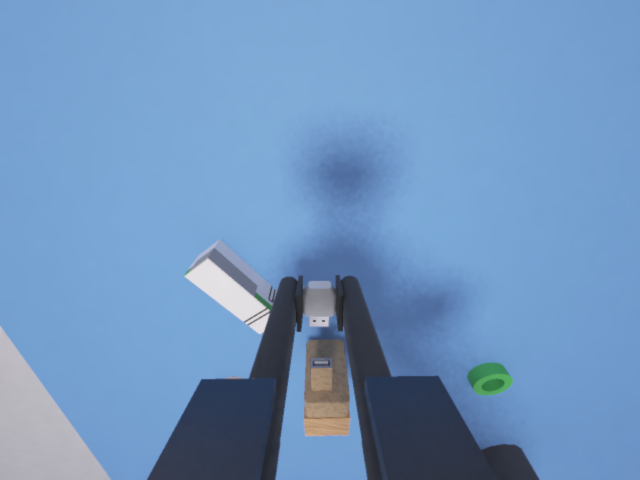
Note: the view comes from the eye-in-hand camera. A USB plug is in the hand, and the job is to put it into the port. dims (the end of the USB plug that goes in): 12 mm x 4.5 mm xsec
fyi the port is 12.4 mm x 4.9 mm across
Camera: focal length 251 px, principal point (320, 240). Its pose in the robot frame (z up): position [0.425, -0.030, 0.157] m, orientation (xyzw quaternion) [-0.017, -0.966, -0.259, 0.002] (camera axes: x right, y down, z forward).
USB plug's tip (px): (318, 323)
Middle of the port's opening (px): (321, 362)
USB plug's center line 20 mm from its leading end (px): (319, 302)
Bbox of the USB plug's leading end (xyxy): [309, 320, 328, 326]
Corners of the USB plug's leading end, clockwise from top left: (309, 320), (328, 320), (328, 326), (309, 326)
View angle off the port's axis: 34°
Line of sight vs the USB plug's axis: 35°
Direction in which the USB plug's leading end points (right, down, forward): [-0.02, 0.81, 0.59]
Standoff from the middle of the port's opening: 42 mm
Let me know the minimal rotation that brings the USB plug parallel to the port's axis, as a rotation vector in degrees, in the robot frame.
[6, 0, 1]
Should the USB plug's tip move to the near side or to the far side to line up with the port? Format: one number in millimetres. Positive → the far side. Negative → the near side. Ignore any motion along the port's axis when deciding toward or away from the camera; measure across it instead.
2
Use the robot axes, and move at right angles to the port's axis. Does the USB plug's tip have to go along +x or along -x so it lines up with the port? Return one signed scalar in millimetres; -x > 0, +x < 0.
1
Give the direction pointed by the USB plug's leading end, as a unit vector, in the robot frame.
[0.05, 0.99, -0.11]
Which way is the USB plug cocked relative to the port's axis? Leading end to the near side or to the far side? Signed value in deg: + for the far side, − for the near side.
6
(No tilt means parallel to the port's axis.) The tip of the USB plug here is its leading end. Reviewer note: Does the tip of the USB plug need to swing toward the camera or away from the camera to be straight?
The tip needs to swing 6° toward the camera.
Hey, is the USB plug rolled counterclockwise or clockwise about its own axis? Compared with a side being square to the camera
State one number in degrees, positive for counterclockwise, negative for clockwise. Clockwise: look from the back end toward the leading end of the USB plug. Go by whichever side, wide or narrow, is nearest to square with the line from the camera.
2
